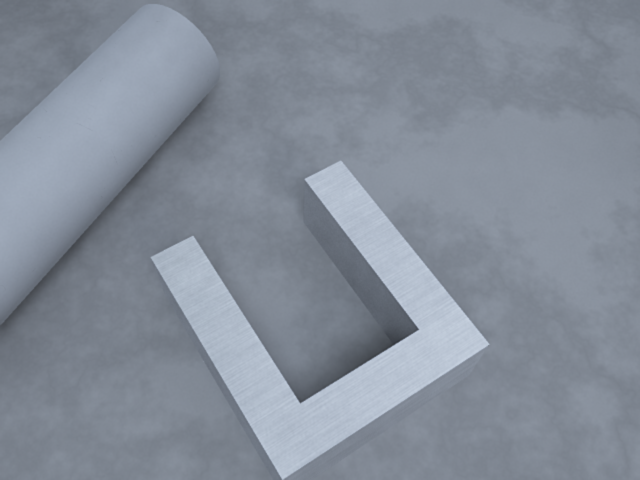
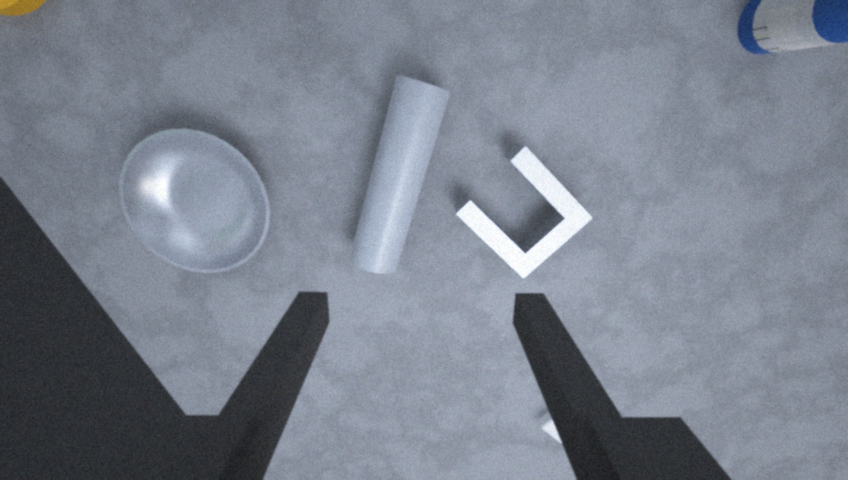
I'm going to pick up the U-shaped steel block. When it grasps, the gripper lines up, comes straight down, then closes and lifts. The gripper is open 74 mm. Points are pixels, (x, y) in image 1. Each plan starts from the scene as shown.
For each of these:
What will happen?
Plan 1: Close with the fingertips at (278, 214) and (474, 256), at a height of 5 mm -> It swings in the fingers, since they grip too far from its center of mass.
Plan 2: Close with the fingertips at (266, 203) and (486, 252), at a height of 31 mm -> The fingers miss it, and close on air.
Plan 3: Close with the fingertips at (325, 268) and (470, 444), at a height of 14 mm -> It's held firmly, and lifts cleanly.
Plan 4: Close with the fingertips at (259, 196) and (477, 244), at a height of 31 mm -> The fingers miss it, and close on air.
